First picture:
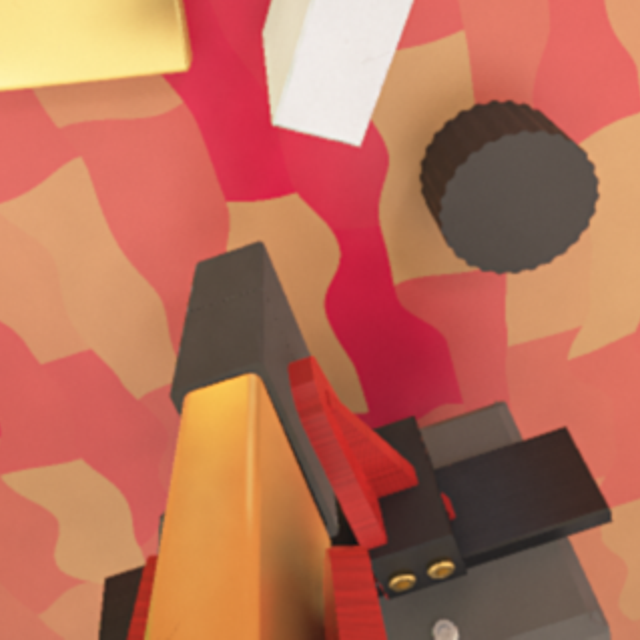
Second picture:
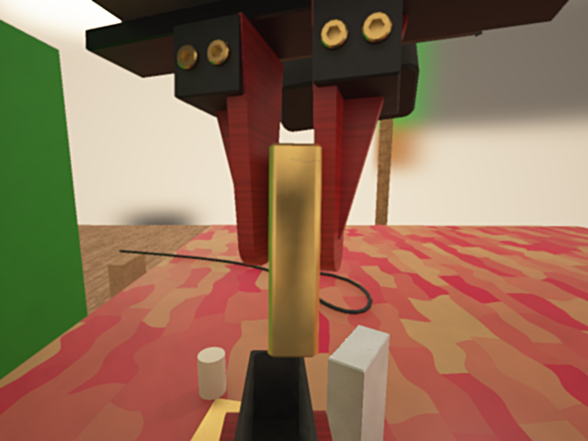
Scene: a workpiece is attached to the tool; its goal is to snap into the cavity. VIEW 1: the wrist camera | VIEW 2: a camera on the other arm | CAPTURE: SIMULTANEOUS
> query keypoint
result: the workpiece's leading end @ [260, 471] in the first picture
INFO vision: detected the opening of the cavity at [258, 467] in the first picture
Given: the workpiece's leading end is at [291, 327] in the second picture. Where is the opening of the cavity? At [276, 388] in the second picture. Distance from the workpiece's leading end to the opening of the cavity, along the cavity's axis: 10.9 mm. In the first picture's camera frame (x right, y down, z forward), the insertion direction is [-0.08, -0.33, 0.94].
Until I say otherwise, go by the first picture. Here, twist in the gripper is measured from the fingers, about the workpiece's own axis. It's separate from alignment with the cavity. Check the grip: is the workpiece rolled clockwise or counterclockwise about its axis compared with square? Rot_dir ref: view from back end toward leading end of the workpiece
Counterclockwise
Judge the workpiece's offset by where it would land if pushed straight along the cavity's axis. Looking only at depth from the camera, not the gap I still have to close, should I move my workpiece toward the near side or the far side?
Toward the far side.
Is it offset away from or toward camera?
Toward
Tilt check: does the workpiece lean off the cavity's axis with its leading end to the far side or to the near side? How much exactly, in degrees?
0°
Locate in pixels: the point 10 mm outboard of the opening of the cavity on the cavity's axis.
[257, 518]
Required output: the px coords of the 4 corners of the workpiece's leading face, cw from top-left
[187, 394], [254, 373], [326, 540], [266, 559]
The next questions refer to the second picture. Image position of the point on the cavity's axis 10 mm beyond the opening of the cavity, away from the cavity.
[276, 346]
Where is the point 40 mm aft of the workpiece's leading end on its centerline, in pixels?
[293, 173]
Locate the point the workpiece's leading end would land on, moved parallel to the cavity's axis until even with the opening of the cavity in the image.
[290, 367]
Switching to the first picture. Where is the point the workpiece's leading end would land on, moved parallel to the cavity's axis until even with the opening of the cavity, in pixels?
[261, 418]
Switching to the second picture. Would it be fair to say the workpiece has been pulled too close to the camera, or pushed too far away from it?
pushed
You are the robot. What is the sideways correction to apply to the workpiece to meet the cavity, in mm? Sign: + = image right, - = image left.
-3.5 mm
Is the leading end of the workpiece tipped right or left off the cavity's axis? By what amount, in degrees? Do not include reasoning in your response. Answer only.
0°
